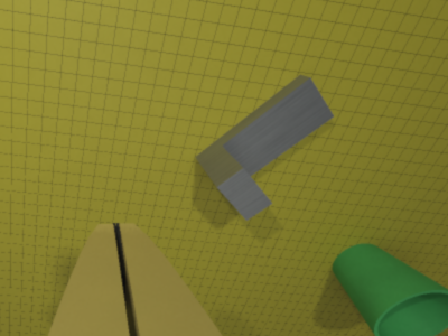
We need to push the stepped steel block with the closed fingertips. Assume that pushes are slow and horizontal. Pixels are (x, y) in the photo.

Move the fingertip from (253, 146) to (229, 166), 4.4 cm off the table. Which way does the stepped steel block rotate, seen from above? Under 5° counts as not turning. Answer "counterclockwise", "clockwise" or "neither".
counterclockwise
